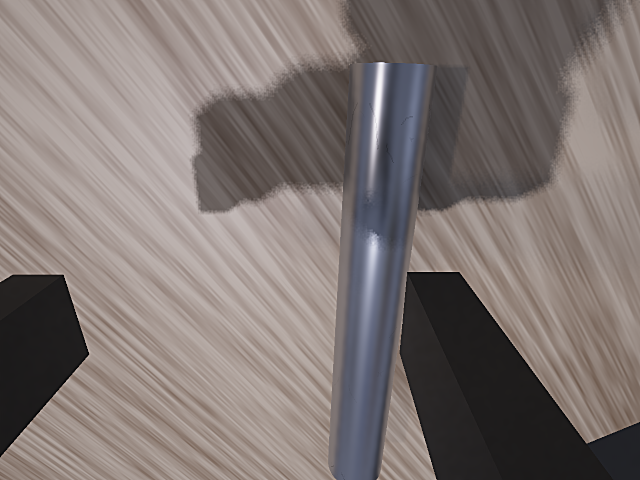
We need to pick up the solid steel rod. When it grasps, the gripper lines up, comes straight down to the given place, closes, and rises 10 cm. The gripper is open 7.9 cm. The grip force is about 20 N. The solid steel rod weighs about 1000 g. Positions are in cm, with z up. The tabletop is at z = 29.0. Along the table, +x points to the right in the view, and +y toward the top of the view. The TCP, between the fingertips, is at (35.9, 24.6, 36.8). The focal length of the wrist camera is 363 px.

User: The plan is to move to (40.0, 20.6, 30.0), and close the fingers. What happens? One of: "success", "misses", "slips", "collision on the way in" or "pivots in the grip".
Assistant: success

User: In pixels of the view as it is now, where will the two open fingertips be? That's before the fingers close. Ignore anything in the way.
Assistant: (280, 304) and (453, 303)

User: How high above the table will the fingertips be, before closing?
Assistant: 1.0 cm
